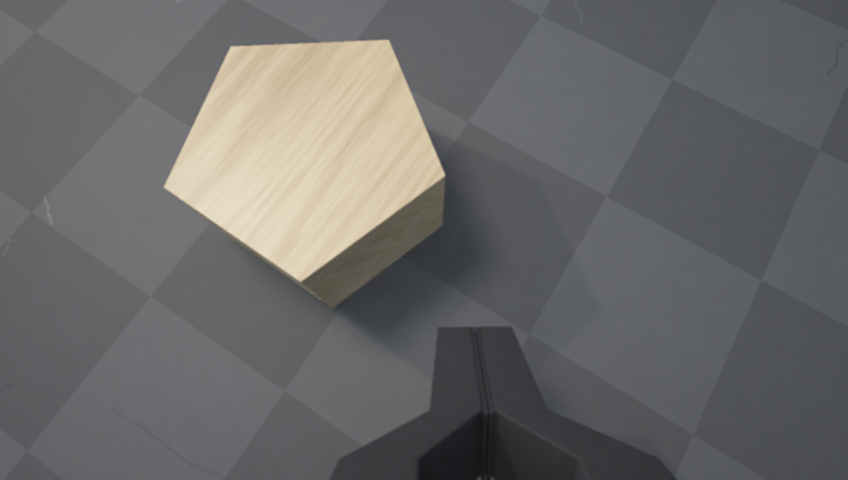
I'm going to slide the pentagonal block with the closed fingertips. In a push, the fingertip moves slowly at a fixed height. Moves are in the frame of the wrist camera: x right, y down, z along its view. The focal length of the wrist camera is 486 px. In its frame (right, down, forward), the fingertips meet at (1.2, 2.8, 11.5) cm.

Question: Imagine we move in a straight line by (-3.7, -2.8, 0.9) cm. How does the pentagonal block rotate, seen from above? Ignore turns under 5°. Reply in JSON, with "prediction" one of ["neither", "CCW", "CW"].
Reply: {"prediction": "CW"}

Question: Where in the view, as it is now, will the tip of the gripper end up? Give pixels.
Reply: (324, 240)

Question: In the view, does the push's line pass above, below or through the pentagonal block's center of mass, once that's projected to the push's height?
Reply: Below it

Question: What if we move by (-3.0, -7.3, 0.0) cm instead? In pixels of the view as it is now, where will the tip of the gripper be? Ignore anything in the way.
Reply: (346, 49)

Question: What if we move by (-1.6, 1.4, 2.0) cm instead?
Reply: (409, 388)
